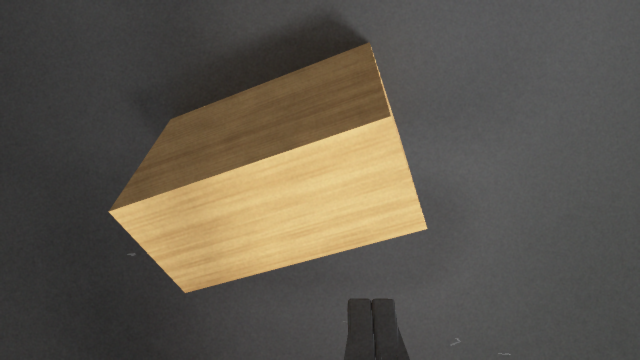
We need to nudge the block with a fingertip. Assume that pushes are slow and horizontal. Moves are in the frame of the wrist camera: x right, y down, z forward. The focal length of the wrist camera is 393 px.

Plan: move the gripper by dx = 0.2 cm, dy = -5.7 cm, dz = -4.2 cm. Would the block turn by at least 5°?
Yes

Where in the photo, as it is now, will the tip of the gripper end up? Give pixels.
(403, 102)

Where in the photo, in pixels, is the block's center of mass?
(279, 165)

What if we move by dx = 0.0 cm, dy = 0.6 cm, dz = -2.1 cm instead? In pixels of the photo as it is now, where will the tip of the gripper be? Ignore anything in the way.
(380, 352)

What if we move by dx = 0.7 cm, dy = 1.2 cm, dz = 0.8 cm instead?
(386, 331)

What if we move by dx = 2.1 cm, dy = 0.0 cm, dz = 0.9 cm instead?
(427, 296)

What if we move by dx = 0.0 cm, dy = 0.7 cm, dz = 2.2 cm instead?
(362, 303)

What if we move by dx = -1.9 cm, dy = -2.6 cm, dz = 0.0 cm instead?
(311, 224)

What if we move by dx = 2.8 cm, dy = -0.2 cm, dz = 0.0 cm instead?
(456, 298)

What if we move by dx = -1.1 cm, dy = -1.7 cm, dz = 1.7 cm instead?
(335, 244)
